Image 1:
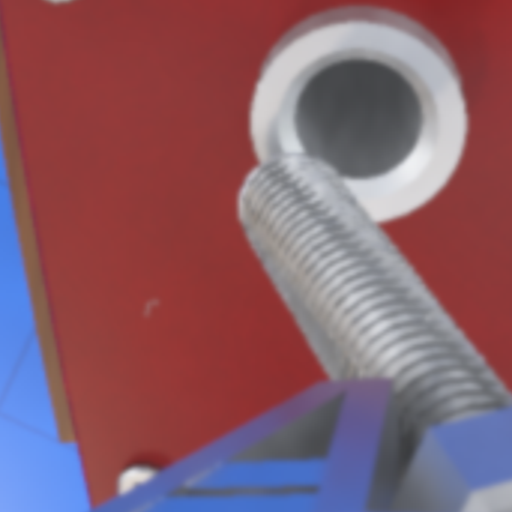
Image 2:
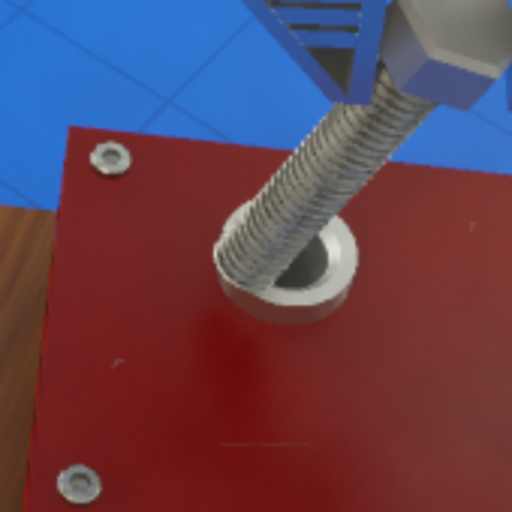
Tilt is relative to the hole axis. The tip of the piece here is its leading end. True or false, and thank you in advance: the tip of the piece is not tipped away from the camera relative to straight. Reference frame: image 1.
False
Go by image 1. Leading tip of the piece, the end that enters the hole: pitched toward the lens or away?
Away
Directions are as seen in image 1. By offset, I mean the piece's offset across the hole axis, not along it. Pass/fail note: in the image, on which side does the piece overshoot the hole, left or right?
Left
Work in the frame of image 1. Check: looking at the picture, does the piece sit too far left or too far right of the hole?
Too far left
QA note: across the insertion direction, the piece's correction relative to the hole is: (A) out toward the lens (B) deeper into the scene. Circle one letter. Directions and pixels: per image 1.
A
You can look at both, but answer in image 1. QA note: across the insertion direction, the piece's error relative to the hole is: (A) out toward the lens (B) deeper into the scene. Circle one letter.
B
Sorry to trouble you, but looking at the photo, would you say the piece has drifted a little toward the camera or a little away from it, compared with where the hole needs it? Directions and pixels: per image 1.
away
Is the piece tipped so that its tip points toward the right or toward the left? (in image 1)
Its tip points toward the left.
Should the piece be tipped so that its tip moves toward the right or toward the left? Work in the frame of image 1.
Its tip should move toward the right.
